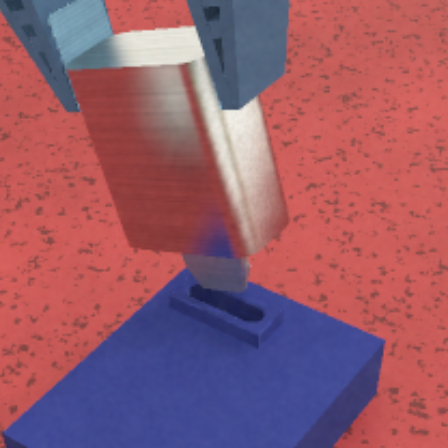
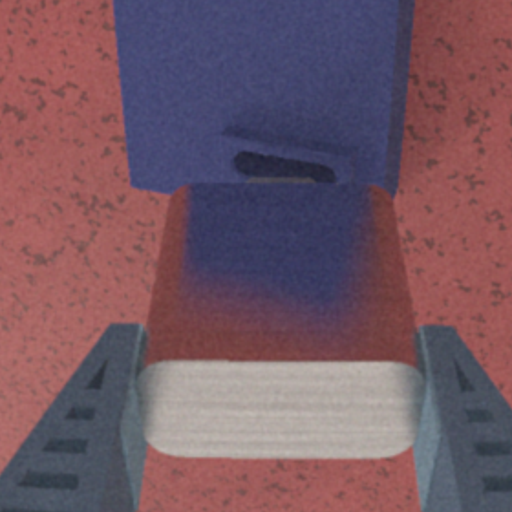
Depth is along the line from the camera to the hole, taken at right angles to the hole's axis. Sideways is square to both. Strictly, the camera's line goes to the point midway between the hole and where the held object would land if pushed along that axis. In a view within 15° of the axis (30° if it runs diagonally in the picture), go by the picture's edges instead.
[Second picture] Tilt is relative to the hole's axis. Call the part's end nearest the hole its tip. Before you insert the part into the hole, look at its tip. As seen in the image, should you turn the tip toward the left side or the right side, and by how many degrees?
The right side, 16 degrees
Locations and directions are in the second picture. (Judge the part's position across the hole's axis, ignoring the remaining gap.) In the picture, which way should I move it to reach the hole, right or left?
left
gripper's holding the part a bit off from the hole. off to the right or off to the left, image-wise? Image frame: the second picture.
to the right
